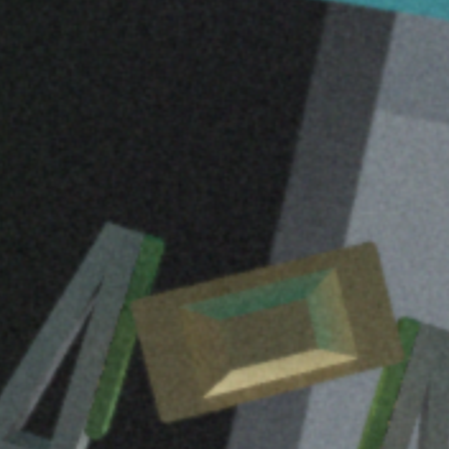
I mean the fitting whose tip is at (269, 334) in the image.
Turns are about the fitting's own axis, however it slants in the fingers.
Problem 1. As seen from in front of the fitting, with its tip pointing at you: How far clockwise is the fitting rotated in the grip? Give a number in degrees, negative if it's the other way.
-32
